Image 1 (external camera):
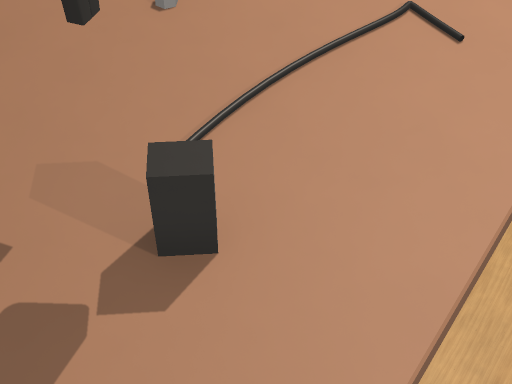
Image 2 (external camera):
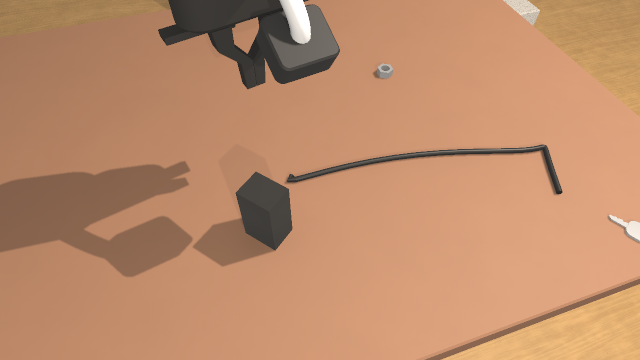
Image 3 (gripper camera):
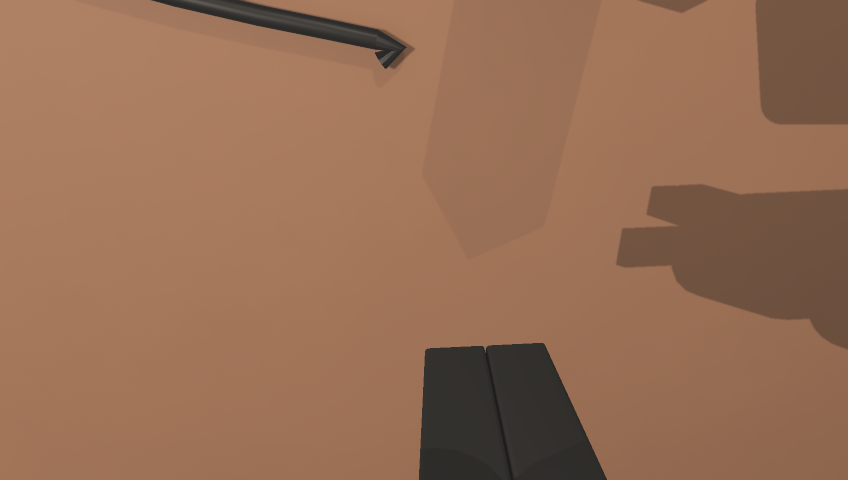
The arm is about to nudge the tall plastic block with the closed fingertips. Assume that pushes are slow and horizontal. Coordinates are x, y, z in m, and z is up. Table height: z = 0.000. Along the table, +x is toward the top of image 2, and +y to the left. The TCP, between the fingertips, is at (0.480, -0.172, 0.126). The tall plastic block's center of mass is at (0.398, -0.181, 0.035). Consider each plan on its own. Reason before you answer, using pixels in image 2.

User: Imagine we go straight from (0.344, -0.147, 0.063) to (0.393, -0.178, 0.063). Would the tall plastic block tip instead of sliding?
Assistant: Center of mass: (265, 212)
Path: (217, 247) to (259, 199)
The push is 0.063 m up, and the edge of the base is 0.015 m past the center of mass.
Tipping takes table friction over about 0.2, and most tables have more.
Answer: Yes.

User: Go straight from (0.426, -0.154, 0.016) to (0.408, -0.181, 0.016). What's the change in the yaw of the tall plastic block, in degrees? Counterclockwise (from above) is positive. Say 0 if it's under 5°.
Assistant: Center of mass: (265, 212)
Path: (243, 200) to (268, 214)
Looking along the push, its line passes 0.008 m left of the center of mass.
Pushing on the left turns it clockwise.
Answer: -23

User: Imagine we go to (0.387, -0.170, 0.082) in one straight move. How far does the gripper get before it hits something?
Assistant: Path of the gripper's tip: (254, 82) to (246, 192)
Height above the table: 0.126 m to 0.082 m
Nothing is in the way.
Answer: All the way

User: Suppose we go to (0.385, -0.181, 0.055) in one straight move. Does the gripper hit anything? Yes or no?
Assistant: Path of the gripper's tip: (254, 82) to (262, 211)
Height above the table: 0.126 m to 0.055 m
After 0.095 m, a finger hits the tall plastic block at (263, 189).
Answer: Yes
